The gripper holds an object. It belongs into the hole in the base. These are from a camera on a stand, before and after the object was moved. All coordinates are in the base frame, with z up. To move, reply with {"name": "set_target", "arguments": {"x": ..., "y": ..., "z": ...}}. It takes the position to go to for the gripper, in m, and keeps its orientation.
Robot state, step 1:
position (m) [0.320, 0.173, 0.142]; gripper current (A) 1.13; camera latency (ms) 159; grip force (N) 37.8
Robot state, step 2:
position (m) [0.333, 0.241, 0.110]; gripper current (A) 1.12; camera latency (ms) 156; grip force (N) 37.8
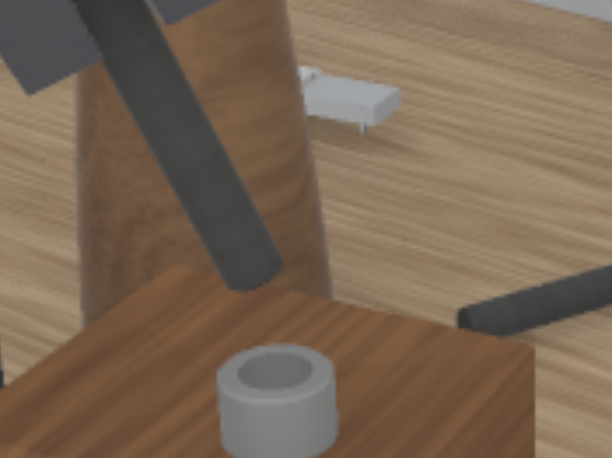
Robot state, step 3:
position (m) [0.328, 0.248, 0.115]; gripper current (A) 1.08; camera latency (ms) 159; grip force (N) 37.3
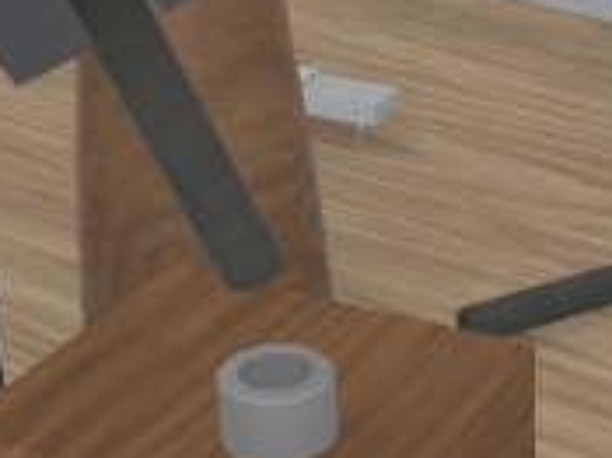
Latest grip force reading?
37.3 N
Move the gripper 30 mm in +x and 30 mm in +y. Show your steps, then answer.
Now at [0.328, 0.248, 0.115]
Move by [0.030, 0.030, 0.000]
x: 0.328 + 0.030 = 0.358
y: 0.248 + 0.030 = 0.278
z: 0.115 + 0.000 = 0.115
=> {"name": "set_target", "arguments": {"x": 0.358, "y": 0.278, "z": 0.115}}
